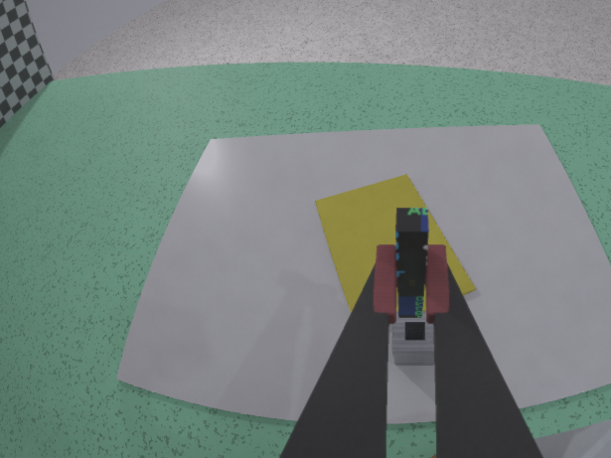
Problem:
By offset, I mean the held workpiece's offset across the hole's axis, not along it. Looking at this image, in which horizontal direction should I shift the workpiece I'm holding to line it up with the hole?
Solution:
To the right.
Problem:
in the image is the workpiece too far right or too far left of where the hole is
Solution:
too far left
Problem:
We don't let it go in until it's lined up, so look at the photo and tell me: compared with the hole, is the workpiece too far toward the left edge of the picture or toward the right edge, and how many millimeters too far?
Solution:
Toward the left edge, 2 mm
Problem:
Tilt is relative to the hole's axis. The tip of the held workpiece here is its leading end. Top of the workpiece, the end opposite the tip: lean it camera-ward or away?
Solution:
Camera-ward
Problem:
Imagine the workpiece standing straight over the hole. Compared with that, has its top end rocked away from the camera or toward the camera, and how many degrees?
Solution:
Away from the camera, 4 degrees.
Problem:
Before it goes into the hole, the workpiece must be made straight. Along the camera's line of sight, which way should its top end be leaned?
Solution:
Toward the camera
